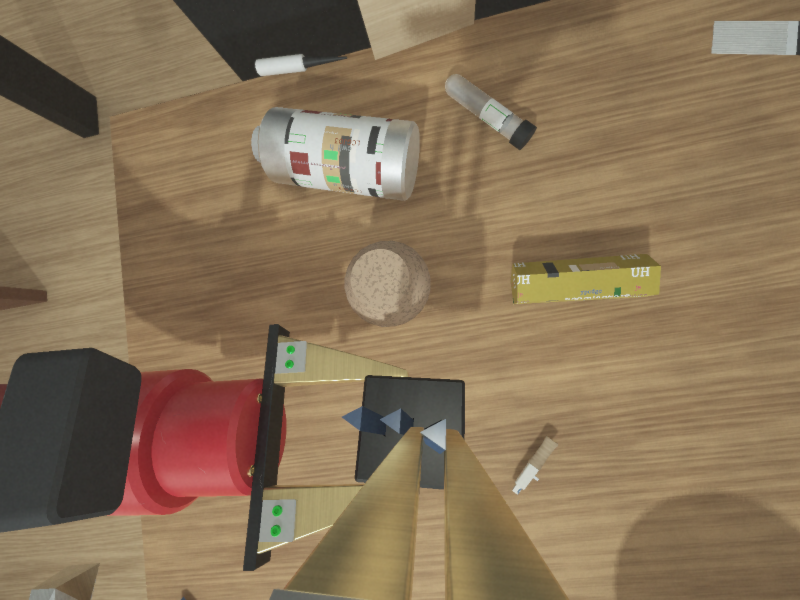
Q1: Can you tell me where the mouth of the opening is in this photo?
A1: (435, 429)

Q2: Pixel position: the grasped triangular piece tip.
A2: (435, 444)

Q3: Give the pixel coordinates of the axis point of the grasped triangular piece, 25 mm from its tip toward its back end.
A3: (435, 442)

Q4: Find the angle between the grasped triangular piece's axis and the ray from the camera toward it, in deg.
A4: 2

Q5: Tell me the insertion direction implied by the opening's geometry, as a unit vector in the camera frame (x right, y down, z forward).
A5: [0.10, 0.36, 0.93]

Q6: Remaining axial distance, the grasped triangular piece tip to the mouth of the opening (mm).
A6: Unclear from nearly end-on: about 0 to 7 mm. A side view would settle it.

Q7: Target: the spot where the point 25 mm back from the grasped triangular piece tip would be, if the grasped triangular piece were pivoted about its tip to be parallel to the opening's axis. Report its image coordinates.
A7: (434, 444)

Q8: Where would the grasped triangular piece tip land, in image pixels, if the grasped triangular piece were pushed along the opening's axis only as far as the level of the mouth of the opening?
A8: (435, 444)

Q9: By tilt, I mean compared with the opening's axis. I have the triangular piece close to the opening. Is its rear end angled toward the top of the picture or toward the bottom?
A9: Top

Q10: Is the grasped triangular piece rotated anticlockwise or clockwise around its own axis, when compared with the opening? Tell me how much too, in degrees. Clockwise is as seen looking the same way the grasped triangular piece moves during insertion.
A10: 0 deg

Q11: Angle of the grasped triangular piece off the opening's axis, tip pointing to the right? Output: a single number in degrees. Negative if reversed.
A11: -1

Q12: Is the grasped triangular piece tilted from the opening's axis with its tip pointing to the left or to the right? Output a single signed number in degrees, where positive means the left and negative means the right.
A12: 1

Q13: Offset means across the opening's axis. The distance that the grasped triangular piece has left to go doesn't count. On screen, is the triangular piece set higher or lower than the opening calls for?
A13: lower

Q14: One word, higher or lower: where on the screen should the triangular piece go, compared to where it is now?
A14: higher
